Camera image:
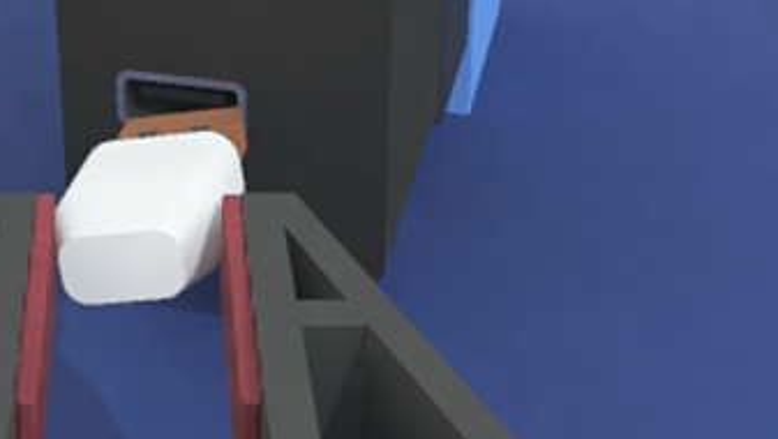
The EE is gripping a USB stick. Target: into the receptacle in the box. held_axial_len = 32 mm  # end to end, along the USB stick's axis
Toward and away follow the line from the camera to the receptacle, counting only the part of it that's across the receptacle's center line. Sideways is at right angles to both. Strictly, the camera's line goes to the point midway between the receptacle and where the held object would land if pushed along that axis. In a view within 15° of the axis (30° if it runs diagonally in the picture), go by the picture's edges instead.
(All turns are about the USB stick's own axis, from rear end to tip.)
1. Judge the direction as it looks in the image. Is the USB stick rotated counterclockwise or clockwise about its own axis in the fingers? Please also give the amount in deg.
11 deg counterclockwise

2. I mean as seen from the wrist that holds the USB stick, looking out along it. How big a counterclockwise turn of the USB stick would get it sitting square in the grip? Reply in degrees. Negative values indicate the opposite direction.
-11

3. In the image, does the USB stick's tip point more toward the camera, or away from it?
Away

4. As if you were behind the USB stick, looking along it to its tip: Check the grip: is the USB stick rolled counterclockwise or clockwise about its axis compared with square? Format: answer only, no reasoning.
Counterclockwise

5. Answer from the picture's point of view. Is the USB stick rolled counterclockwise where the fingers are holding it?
Yes
